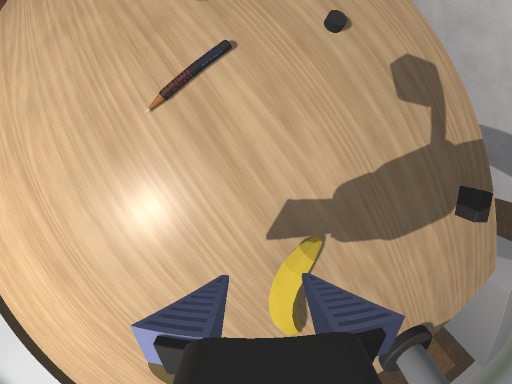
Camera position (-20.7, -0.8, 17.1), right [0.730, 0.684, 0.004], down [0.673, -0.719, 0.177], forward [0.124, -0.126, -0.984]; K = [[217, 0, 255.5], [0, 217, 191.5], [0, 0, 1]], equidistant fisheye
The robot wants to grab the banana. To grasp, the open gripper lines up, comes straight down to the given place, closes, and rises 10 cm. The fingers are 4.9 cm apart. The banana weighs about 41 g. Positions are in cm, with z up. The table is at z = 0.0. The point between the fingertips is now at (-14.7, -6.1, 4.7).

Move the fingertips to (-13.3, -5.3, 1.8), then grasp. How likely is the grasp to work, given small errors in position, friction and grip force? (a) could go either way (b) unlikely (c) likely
b
